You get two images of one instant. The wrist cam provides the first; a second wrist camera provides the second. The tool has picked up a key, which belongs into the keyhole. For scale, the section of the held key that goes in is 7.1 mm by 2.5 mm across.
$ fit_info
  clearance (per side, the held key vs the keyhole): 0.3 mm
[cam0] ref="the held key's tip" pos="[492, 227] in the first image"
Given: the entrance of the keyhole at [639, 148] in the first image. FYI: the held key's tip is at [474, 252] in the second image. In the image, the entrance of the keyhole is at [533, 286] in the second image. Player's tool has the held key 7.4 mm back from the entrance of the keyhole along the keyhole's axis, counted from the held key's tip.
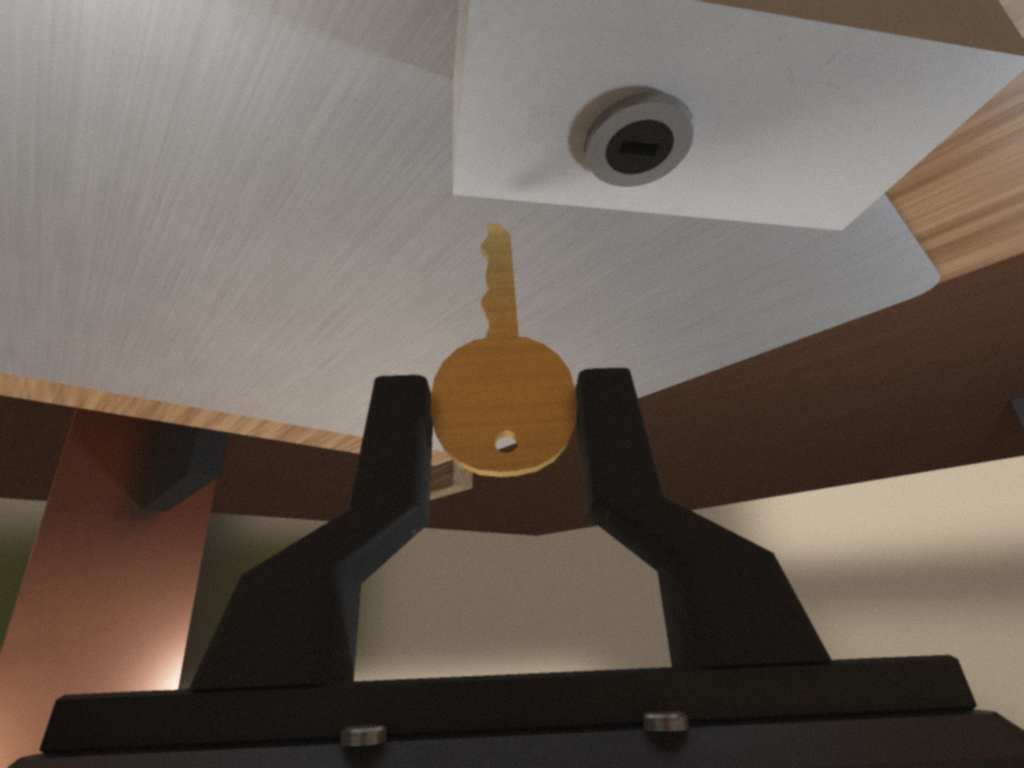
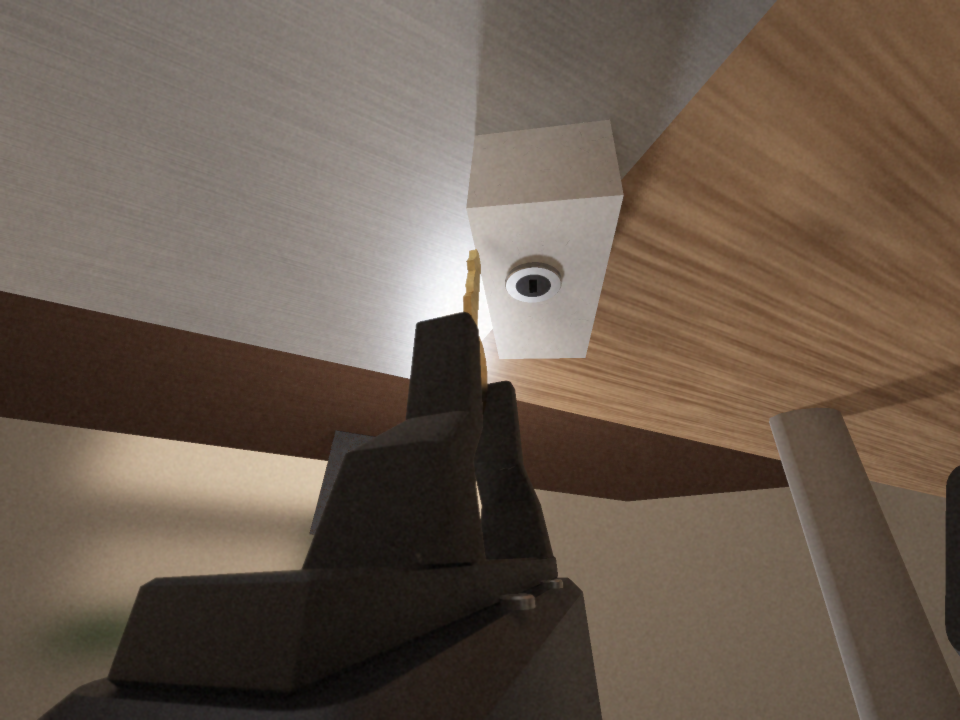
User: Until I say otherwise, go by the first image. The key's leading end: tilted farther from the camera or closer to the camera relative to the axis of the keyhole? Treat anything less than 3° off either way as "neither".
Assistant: neither
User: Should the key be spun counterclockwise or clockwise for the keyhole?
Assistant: Clockwise
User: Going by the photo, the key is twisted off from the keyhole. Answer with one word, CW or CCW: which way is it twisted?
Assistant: CCW
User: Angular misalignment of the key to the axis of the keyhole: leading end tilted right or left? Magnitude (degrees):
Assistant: Left, 1.6°
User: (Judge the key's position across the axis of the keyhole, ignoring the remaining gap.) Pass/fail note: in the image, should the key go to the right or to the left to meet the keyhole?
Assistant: To the right
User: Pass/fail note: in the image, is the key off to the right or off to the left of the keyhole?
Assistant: Off to the left
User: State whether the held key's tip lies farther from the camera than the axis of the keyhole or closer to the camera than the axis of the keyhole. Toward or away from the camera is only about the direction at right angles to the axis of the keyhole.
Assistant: Farther
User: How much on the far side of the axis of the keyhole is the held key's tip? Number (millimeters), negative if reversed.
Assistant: 8
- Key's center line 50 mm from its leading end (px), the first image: [507, 457]
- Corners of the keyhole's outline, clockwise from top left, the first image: [623, 140], [660, 144], [654, 156], [617, 152]
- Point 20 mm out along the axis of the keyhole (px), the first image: [654, 230]
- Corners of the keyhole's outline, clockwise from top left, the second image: [528, 279], [537, 279], [537, 292], [529, 292]
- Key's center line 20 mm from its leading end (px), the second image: [470, 306]
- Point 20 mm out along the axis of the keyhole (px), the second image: [533, 331]
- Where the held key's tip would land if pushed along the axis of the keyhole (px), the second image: [475, 234]
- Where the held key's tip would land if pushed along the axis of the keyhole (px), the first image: [491, 200]
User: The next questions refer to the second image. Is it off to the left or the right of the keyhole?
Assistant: left
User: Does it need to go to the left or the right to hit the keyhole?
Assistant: right
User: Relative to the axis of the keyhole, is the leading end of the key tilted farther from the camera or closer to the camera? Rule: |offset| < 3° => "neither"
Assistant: neither
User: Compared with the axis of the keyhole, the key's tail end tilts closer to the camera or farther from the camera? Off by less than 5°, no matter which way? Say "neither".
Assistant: neither
